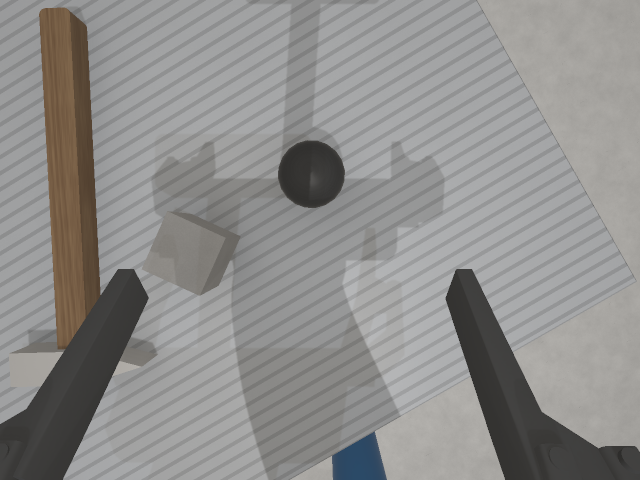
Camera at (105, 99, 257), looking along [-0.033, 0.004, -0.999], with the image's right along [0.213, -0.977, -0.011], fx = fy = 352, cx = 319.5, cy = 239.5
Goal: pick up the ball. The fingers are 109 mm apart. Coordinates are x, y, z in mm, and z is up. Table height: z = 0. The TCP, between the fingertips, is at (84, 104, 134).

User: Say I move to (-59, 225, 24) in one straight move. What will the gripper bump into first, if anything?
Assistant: Nothing
